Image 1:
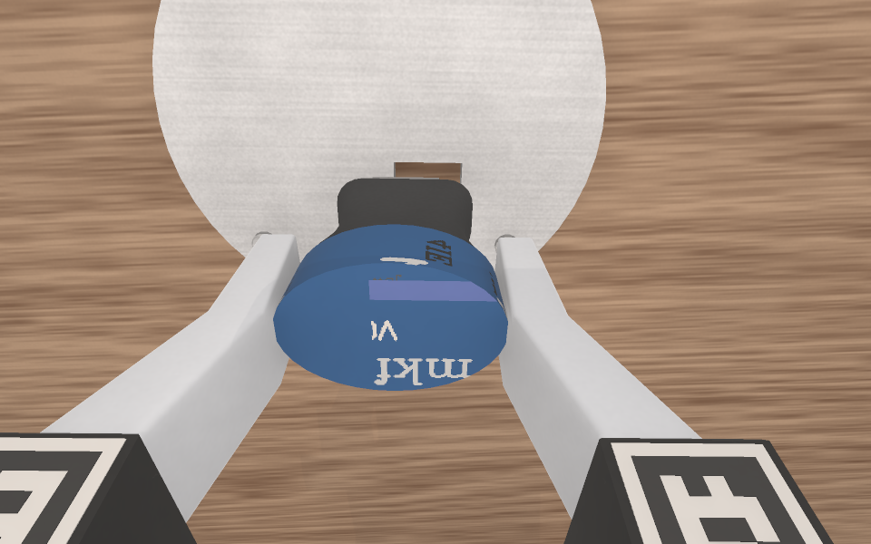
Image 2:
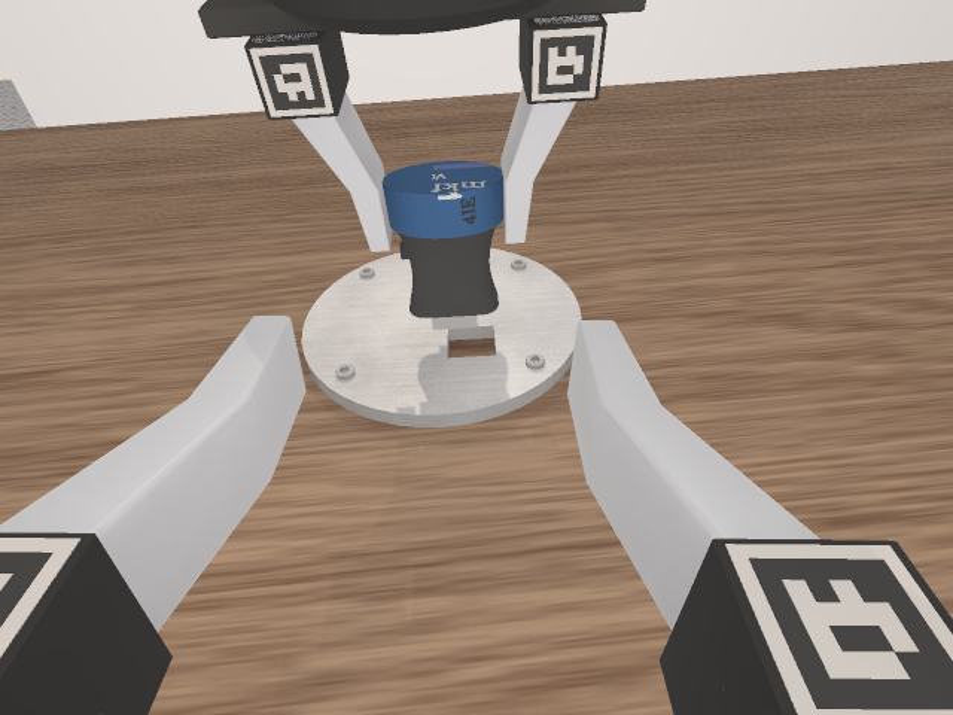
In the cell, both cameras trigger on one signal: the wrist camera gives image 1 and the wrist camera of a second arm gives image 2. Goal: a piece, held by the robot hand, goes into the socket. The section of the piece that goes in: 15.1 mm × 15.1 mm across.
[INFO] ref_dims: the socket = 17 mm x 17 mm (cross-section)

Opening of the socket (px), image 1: (427, 195)
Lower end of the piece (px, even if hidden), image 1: (406, 207)
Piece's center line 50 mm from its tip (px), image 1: (391, 331)
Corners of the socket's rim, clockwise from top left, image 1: (393, 162), (462, 163), (459, 225), (395, 225)
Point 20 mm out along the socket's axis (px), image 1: (427, 226)
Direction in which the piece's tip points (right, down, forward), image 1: [0.00, -0.49, 0.87]
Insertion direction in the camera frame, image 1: [-0.01, -0.49, 0.87]
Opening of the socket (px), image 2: (471, 341)
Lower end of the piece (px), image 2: (455, 316)
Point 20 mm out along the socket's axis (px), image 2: (468, 295)
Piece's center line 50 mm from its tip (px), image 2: (442, 176)
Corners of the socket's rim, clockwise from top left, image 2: (447, 328), (493, 325), (496, 355), (447, 358)
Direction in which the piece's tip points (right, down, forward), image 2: [0.05, 0.76, 0.65]
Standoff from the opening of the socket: 11 mm
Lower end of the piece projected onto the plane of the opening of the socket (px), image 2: (457, 340)
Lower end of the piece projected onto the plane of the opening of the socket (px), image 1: (408, 191)
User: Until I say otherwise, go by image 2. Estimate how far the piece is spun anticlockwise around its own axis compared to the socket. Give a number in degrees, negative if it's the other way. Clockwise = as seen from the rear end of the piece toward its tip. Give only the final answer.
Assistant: 0
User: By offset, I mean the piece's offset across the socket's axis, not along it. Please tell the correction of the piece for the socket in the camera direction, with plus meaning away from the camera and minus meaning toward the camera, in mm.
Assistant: -1 mm
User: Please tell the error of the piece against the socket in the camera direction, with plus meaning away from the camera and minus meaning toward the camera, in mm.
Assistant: +1 mm
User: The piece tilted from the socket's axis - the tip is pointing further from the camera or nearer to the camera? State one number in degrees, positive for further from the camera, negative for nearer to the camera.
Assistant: 0
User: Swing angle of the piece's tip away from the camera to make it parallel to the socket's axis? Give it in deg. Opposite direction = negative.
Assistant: 0
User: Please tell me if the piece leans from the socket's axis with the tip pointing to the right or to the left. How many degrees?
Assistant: 0 degrees
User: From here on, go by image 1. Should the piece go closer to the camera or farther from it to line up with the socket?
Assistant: Farther
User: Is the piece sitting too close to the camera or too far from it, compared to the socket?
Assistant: Too close
